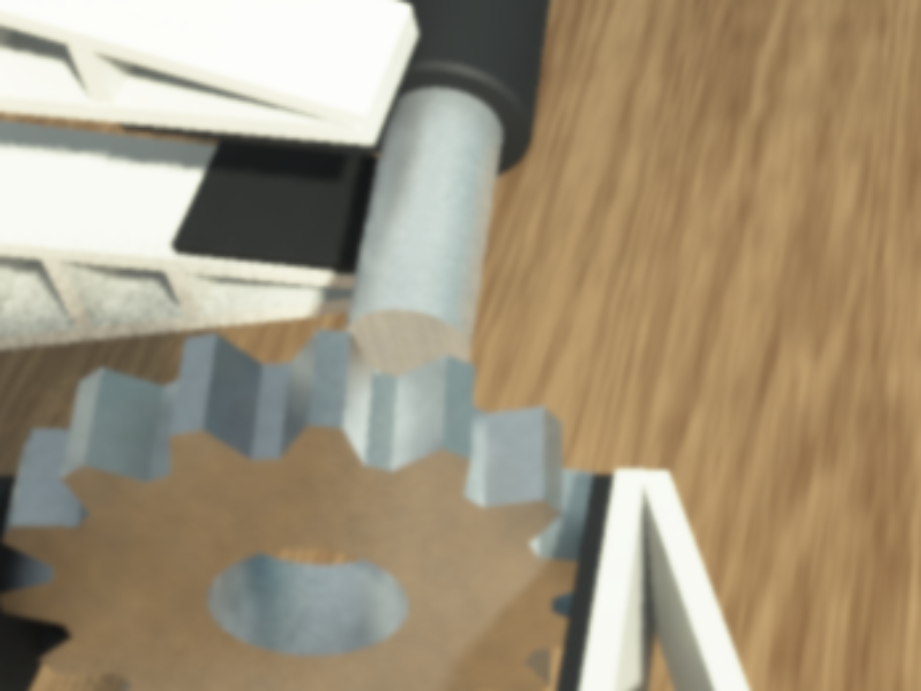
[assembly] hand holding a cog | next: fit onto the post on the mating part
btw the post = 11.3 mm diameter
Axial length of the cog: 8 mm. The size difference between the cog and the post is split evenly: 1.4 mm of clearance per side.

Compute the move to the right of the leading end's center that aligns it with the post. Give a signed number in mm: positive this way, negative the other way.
4.6

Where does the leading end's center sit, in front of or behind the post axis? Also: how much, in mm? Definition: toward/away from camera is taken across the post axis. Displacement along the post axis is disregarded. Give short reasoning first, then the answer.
Leading end at [317, 512], post at [406, 348]
Gap along the axis ≈ 28.0 mm
Pushed straight on, it lands at [372, 232]
Its miss has a component of 107.4 px toward the viewer
Scale that way ≈ 7.13 px/mm
Offset = 107.4 / 7.13 = 15.1 mm
So: In front, 15.1 mm

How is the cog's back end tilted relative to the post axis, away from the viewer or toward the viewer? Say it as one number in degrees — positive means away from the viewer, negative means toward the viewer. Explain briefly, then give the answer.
If it were straight, the cog would be seen about 58° from end-on
It's seen about 55° from end-on
Its back end leans 58 - 55 = 3° toward the viewer, so its leading end points away from the viewer
So: -3

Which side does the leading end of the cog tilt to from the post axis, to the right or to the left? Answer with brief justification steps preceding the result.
Leading end at [317, 512]
10 mm back along its center line: [306, 625]
If it were straight, that would be at [295, 628]
The difference has a component of 11.0 px to the right
At about 14.3 px/mm, that's 11.0 / 14.3 = 0.8 mm
Its back end leans asin(0.8 / 10) = 5° that way, so its leading end points to the left
So: Left

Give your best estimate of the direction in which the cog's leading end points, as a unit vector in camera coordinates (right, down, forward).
[-0.09, -0.77, 0.64]

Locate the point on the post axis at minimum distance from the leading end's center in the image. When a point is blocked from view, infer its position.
[360, 618]
